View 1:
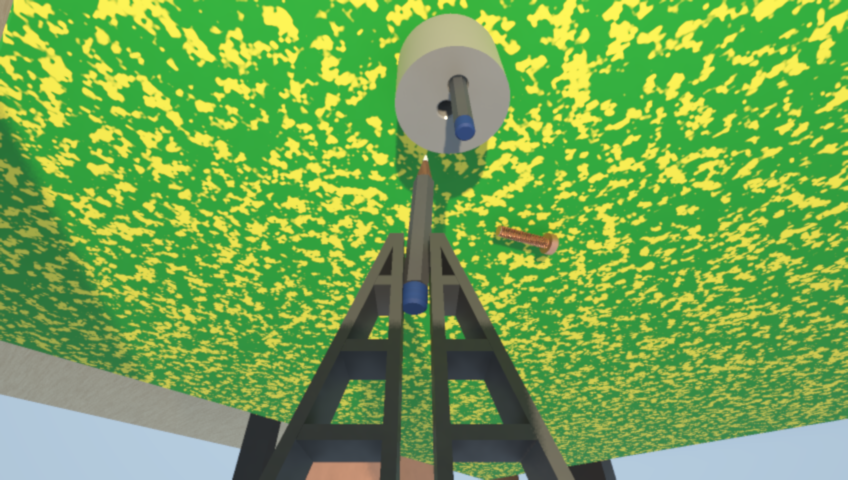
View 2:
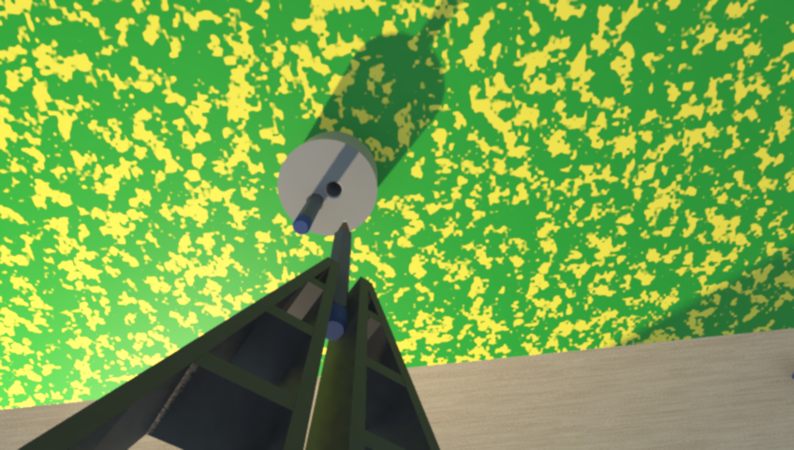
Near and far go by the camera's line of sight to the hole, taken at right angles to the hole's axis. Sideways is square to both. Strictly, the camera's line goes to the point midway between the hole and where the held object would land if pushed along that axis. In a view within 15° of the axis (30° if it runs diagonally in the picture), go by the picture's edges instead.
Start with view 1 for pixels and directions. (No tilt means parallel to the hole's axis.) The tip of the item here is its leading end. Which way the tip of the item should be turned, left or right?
It should be turned to the left.
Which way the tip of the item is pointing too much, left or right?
It points too much to the right.
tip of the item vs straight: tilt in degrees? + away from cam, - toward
+2°
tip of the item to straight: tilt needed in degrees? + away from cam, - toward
-2°
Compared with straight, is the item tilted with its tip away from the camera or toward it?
It's tilted with its tip away from the camera.
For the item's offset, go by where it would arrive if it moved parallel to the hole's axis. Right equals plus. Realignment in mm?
11.7 mm
